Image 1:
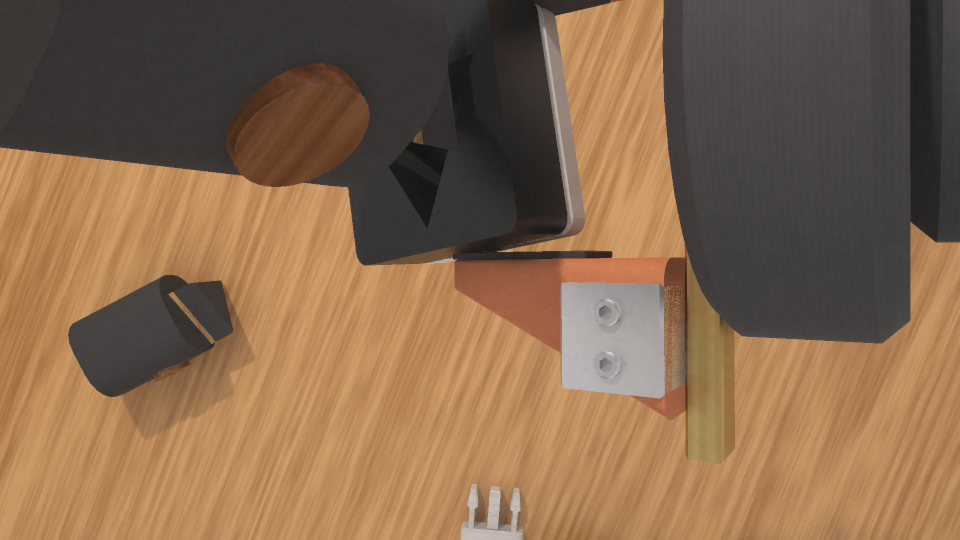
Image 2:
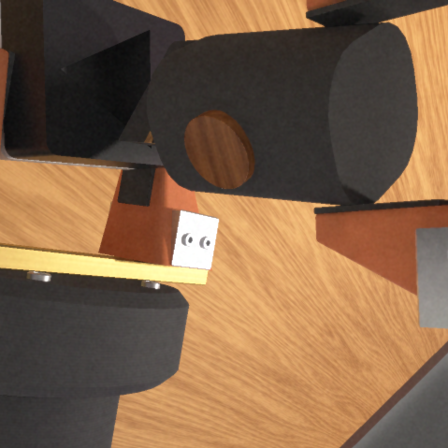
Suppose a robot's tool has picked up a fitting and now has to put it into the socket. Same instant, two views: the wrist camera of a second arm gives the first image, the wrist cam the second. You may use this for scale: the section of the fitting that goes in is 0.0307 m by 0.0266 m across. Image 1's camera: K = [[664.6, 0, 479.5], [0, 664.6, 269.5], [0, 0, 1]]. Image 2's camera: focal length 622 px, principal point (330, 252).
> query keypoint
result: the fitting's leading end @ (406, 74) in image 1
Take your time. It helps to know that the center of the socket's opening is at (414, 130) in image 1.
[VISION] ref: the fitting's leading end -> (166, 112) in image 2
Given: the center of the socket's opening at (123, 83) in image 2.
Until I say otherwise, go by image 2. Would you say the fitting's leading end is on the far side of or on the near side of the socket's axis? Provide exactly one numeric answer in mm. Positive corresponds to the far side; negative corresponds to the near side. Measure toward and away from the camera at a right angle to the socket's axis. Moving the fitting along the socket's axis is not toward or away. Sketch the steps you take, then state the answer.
Image 2: tip at (166, 112), socket at (123, 83)
Image 1: tip at (406, 74), socket at (414, 130)
Let g be the gap along the axis, d the offset away from image 2's camera, and s the offset downward in image 2
s ≈ 8.4 mm
In image 2 it looks 8.5 mm out along the axis: 0.67 g + 0.74 d - 0.03 s = 8.5
In image 1 it looks -8.8 mm across the axis (down is positive): -0.79 d - 0.62 s = -8.8
Solving: g = 8.0 mm, d = 4.5 mm
=> 4.5
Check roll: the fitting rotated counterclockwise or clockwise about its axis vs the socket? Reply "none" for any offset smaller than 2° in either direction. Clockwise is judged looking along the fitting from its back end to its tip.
counterclockwise
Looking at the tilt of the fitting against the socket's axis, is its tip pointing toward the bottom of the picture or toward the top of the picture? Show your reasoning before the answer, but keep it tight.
Tip at (166, 112)
50 mm back along its center line: (334, 114)
If it were straight, that would be at (335, 93)
The difference has a component of 20.4 px toward the bottom of the picture
At about 4.79 px/mm, that's 20.4 / 4.79 = 4.3 mm
Its back end leans asin(4.3 / 50) = 5° that way, so its tip points toward the top of the picture
=> up
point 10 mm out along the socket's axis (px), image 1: (373, 123)
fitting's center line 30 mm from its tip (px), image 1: (255, 21)
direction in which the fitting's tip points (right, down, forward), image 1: [0.55, -0.02, 0.83]
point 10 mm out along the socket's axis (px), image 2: (152, 79)
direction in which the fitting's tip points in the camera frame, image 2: [-0.86, -0.12, 0.50]
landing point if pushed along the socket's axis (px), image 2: (144, 115)
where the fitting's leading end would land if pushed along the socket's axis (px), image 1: (438, 83)
